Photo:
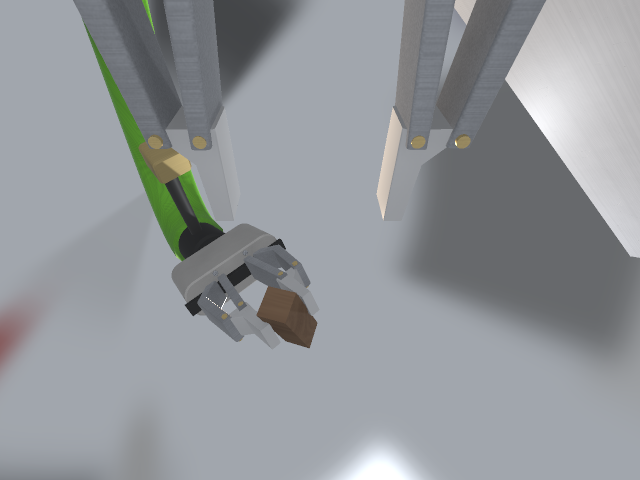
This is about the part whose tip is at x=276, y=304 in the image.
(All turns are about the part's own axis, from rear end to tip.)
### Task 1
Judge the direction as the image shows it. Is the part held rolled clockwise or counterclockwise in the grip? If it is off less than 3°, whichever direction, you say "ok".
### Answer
counterclockwise
